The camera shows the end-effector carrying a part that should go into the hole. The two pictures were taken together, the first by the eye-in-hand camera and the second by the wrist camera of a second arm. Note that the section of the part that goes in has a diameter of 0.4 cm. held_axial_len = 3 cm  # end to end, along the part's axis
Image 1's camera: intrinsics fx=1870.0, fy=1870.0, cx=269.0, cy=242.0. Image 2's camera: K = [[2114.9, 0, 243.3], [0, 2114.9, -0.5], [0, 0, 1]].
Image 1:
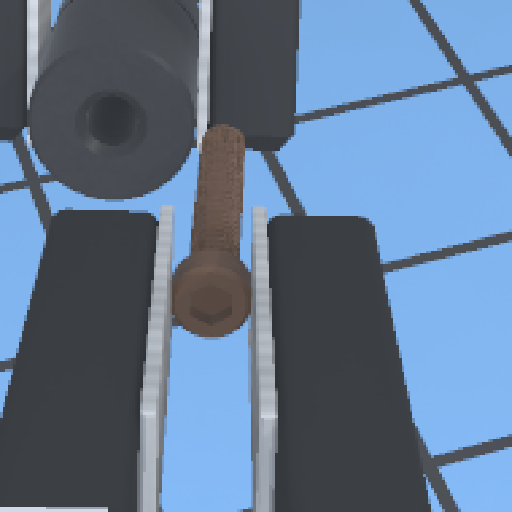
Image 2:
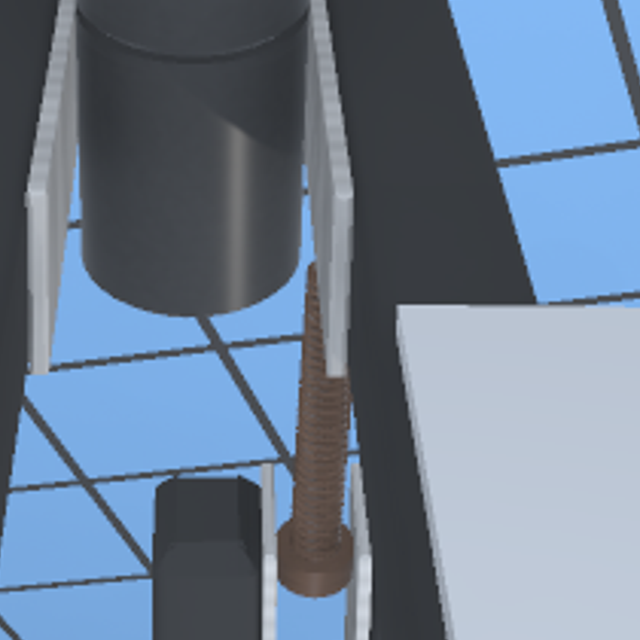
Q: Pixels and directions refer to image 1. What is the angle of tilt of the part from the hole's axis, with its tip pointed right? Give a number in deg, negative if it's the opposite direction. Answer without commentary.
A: 1
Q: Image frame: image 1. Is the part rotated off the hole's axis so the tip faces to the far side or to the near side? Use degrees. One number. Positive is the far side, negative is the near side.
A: -3
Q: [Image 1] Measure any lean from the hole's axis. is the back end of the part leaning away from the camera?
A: yes
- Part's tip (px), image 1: (223, 143)
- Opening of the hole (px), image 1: (111, 124)
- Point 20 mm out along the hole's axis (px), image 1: (93, 209)
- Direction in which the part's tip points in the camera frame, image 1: [0.01, -0.45, 0.89]
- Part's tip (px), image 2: (334, 271)
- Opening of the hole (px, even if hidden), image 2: (191, 254)
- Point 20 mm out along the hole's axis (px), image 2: (189, 476)
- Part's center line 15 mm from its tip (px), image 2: (323, 429)
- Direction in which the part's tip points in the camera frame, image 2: [0.03, -0.85, -0.53]
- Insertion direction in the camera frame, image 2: [0.02, -0.88, -0.48]
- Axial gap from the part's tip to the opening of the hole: 2 mm
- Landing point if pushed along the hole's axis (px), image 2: (335, 248)
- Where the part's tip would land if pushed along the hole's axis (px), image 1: (223, 136)
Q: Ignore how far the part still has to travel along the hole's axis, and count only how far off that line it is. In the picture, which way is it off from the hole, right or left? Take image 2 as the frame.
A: right
